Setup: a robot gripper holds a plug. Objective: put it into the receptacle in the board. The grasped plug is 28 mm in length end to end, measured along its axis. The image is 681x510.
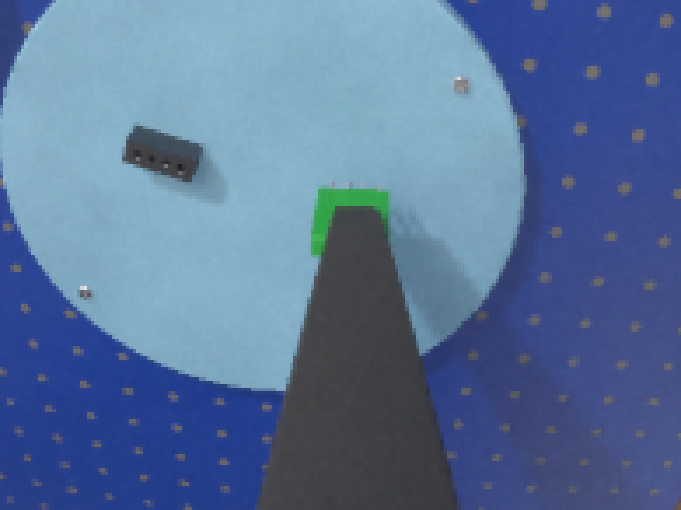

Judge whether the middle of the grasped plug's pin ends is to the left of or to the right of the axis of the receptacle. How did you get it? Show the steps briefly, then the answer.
Tip at (355, 184), receptacle at (158, 161)
Gap along the axis ≈ 1.3 mm
Pushed straight in, it lands at (355, 181)
Its miss has a component of 194.6 px right
Scale that way ≈ 4.49 px/mm
Offset = 194.6 / 4.49 = 43.3 mm
Answer: Right
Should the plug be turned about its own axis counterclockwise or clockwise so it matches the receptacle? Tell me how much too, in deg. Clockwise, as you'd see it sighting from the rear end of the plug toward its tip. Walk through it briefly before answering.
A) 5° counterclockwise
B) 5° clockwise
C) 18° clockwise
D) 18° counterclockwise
Across its tip, its midline runs from (328, 183) to (382, 185)
Matched to the receptacle, that would run from (330, 176) to (380, 192)
So it's rolled about 18° counterclockwise
Answer: C
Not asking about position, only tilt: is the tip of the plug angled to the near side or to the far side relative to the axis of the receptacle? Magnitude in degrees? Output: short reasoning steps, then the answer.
Tip at (355, 184)
10 mm back along its center line: (353, 205)
If it were straight, that would be at (352, 208)
The difference has a component of 3.4 px to the near side
At about 4.06 px/mm, that's 3.4 / 4.06 = 0.8 mm
Its rear end leans asin(0.8 / 10) = 5° that way, so its tip points to the far side
Answer: 5° to the far side
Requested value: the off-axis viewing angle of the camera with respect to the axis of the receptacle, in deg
34
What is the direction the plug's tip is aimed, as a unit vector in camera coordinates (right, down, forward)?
[0.04, -0.47, 0.88]
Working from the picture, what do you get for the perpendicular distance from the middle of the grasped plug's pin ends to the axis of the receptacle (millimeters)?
44.8
